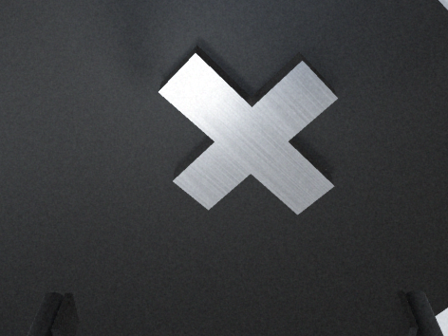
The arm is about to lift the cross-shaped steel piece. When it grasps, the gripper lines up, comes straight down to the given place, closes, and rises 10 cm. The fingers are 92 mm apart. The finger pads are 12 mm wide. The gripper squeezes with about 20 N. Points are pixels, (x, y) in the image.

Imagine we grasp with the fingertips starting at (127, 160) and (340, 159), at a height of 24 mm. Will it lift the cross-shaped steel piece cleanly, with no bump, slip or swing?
No.
